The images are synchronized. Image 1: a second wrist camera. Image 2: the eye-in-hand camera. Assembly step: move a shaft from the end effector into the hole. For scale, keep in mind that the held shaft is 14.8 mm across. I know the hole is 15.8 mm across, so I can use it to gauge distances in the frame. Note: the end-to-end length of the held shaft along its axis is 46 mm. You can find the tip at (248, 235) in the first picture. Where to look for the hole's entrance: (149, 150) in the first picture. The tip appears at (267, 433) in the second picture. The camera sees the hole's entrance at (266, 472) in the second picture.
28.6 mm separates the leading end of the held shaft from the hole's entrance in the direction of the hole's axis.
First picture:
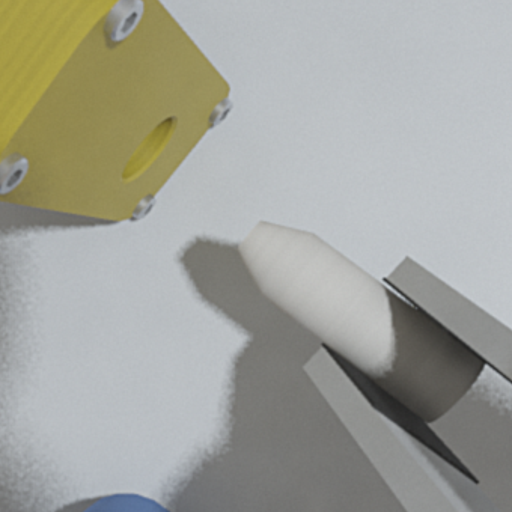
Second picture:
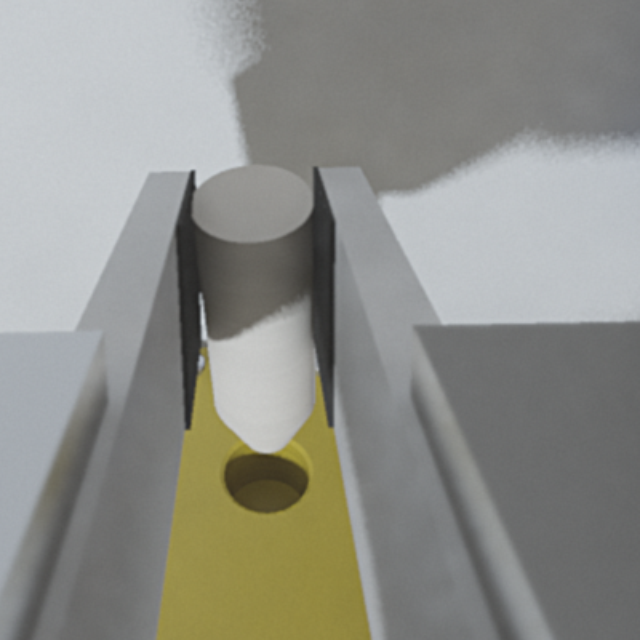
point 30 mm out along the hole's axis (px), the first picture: (261, 241)
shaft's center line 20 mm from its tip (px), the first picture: (336, 301)
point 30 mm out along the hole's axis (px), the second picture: (265, 371)
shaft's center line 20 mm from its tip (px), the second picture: (261, 345)
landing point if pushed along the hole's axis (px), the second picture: (268, 526)
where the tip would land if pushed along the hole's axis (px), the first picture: (136, 144)
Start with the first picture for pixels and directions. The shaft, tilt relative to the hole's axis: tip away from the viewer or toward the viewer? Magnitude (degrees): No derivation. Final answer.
2.7 degrees toward
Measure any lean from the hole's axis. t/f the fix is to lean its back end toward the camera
true
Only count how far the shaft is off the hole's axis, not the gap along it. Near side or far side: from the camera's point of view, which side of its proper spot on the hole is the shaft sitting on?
Near side
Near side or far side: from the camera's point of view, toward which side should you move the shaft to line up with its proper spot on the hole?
Far side
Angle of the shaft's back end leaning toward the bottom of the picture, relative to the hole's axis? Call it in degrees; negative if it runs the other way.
-2.2
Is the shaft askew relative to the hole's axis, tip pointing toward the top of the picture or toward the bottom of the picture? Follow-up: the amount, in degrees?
2.2 degrees down
